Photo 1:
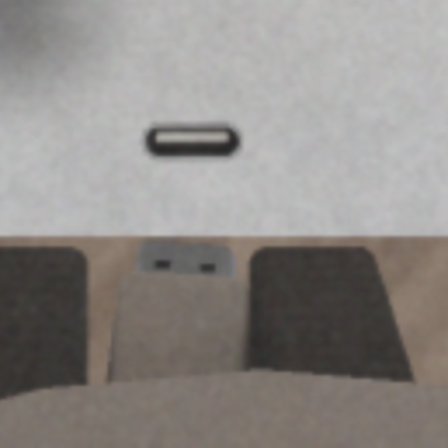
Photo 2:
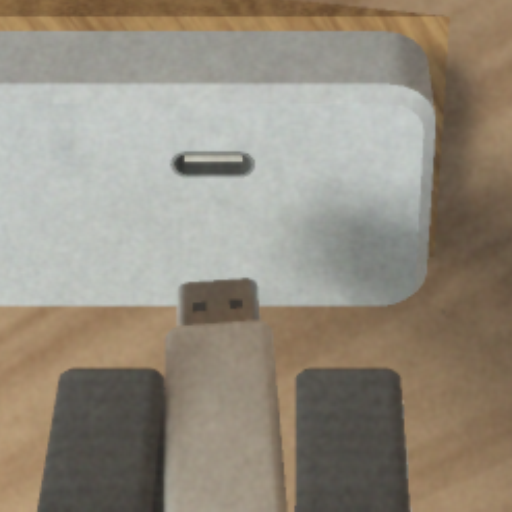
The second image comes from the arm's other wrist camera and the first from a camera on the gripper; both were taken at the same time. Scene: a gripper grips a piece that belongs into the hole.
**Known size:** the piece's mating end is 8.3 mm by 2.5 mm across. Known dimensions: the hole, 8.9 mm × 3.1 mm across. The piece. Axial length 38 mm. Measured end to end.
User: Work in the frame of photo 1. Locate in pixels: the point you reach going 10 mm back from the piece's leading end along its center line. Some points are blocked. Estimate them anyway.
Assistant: (181, 337)
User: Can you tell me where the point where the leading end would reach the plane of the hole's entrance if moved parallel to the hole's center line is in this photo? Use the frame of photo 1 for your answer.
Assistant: (176, 140)
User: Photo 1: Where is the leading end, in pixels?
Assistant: (186, 254)
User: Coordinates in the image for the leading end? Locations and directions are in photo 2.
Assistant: (217, 286)
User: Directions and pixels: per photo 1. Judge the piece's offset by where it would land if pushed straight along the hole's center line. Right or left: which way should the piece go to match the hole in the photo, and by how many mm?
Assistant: Right, 1.5 mm
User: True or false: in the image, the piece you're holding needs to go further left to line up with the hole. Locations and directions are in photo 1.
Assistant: False
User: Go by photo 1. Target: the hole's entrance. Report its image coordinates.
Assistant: (192, 141)
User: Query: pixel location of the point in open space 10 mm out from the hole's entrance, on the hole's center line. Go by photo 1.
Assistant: (199, 205)
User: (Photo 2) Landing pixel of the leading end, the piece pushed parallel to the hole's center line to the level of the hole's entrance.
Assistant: (225, 165)
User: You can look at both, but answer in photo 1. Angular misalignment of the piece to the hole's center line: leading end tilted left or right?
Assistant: right
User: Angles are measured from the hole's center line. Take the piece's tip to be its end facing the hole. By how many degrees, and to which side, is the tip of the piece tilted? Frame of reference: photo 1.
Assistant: 5° to the right
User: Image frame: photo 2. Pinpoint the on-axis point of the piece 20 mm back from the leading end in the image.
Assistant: (224, 470)
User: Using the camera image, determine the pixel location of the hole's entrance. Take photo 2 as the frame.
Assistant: (212, 164)
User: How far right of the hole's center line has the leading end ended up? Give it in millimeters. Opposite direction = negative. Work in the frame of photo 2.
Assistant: 1.5
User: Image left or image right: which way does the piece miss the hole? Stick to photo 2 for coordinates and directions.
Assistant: Image right
